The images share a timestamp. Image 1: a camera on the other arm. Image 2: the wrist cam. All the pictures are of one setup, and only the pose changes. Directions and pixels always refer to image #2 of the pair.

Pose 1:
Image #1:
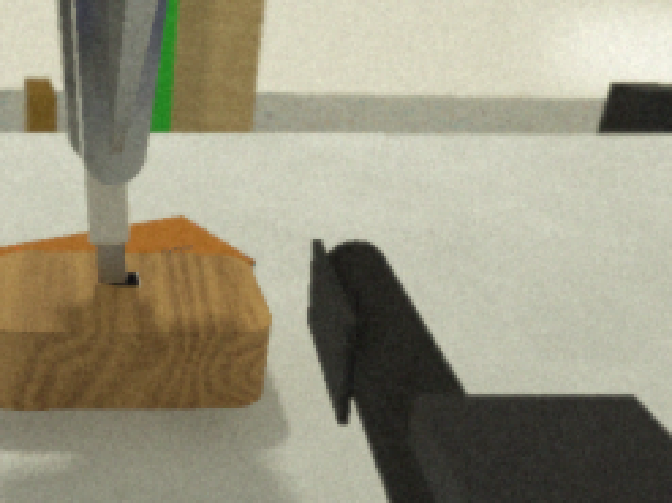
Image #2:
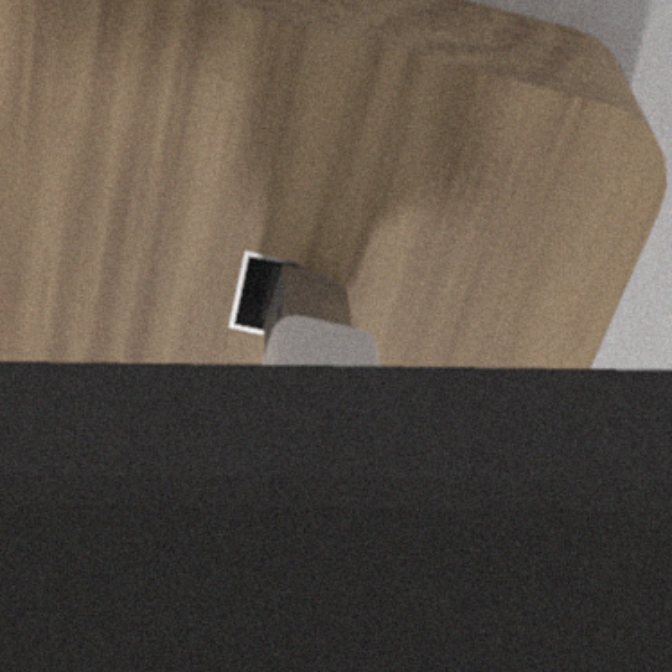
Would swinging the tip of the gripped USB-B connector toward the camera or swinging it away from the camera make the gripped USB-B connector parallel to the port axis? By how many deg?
4 degrees away
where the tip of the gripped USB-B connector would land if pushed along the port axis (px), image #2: (306, 300)

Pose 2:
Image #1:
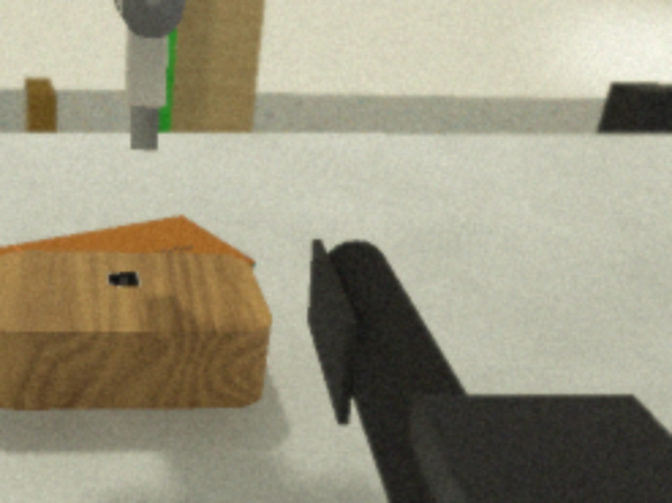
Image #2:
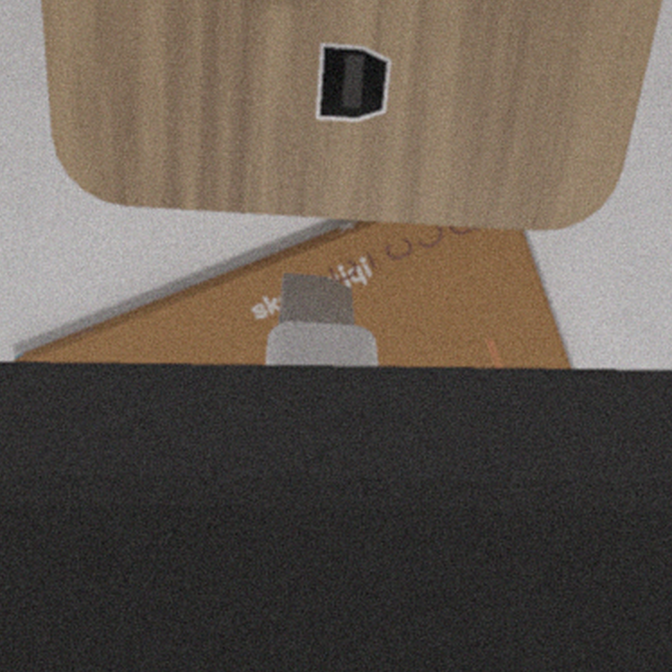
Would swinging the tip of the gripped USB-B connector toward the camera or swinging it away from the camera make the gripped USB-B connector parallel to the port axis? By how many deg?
3 degrees away
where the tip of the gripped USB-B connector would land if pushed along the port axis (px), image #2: (311, 172)

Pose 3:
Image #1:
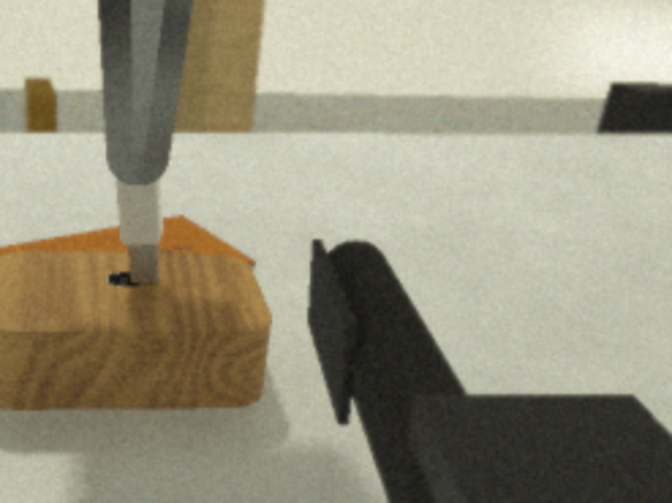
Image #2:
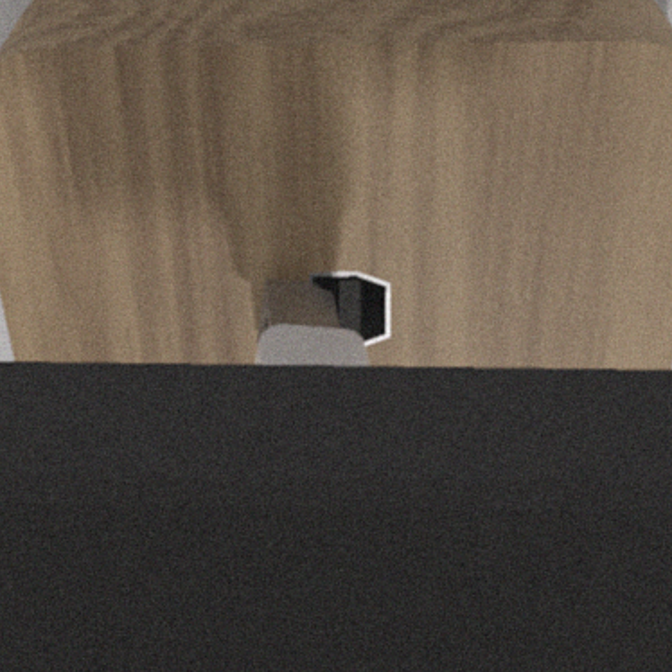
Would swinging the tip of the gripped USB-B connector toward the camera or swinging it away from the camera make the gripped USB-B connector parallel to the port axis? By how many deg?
2 degrees away
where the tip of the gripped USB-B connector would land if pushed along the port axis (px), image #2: (295, 309)

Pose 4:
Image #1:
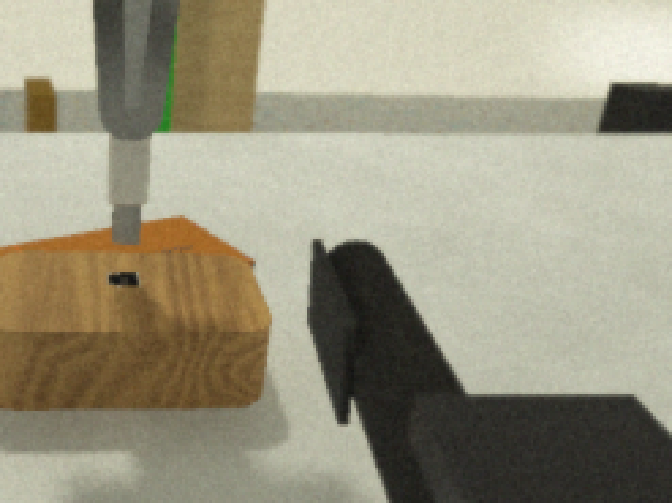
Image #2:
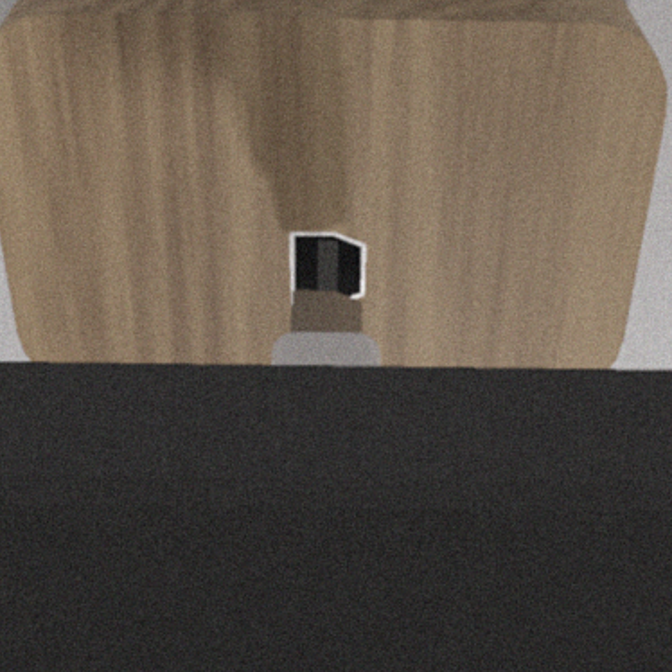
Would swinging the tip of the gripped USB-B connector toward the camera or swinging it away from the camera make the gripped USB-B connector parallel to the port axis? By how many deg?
0 degrees
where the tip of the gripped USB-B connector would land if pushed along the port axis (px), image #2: (327, 269)

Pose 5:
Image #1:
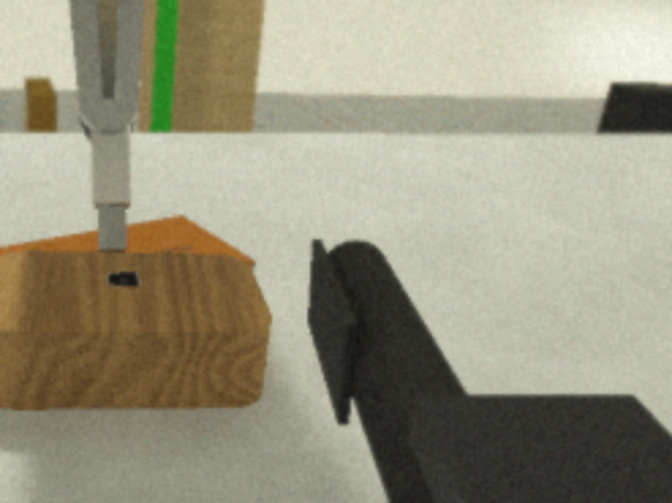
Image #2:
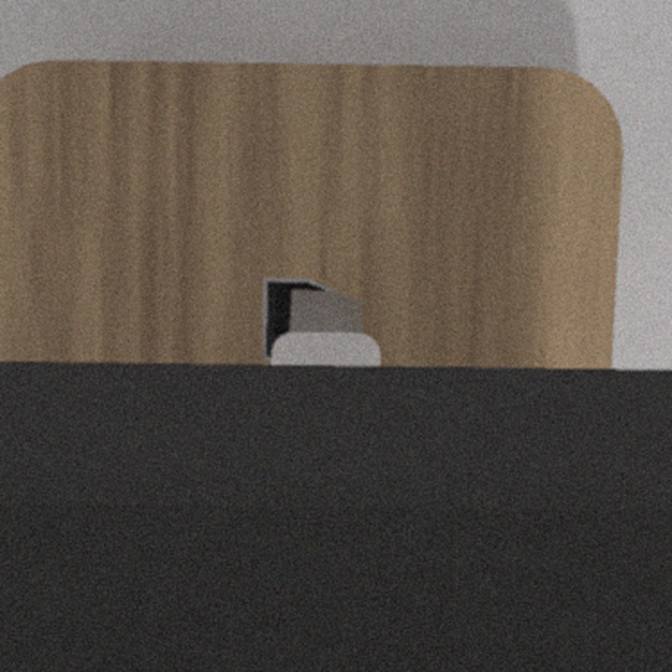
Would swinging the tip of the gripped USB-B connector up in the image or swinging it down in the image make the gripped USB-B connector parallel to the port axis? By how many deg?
30 degrees down
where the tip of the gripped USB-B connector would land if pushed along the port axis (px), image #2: (329, 322)

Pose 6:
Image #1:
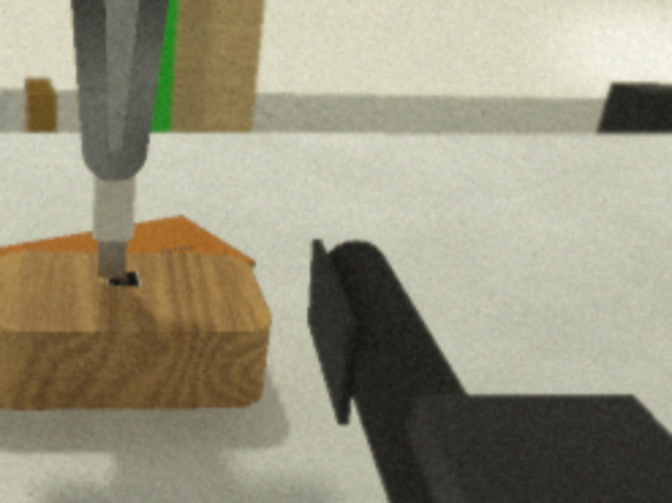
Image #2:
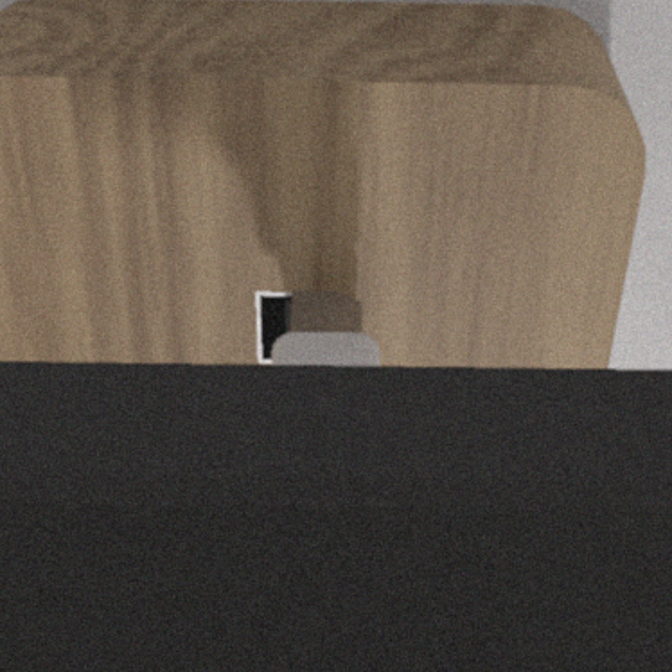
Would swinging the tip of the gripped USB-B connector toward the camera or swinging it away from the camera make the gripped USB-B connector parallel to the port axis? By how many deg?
2 degrees toward
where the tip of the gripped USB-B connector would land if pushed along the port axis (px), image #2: (327, 305)
